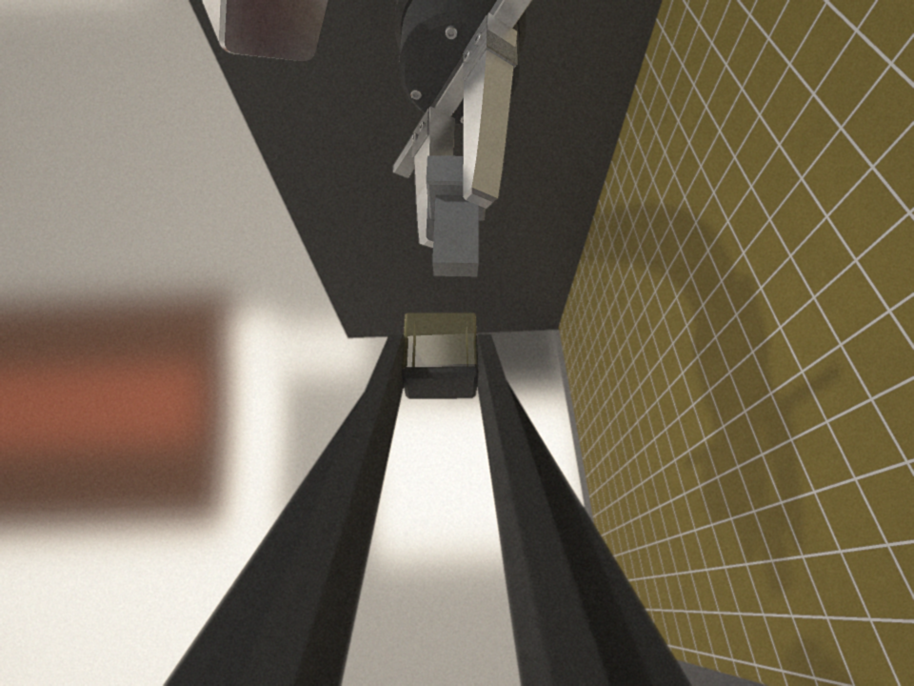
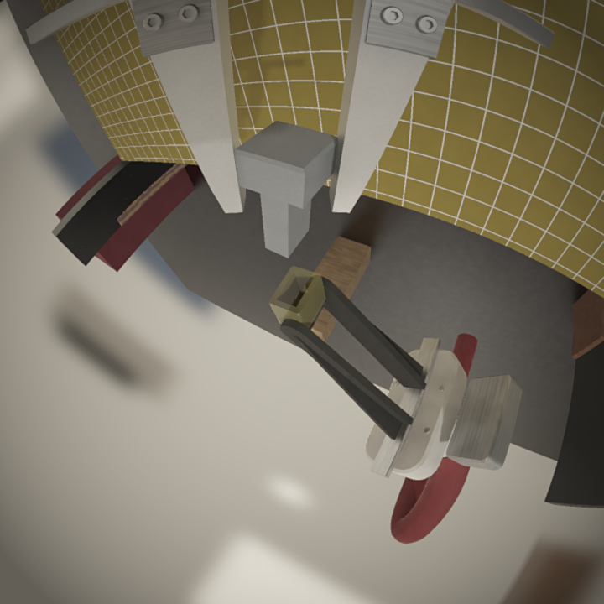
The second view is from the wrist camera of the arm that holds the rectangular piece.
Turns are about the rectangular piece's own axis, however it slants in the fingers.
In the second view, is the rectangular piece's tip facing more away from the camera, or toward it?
away
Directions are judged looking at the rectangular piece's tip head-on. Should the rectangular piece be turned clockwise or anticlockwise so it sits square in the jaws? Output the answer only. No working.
clockwise
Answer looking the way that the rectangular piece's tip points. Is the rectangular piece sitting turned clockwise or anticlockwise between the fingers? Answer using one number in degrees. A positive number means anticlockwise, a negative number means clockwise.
-30
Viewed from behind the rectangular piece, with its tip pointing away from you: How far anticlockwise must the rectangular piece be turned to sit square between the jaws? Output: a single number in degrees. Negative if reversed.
+30
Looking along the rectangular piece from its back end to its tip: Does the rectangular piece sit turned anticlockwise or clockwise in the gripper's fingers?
clockwise
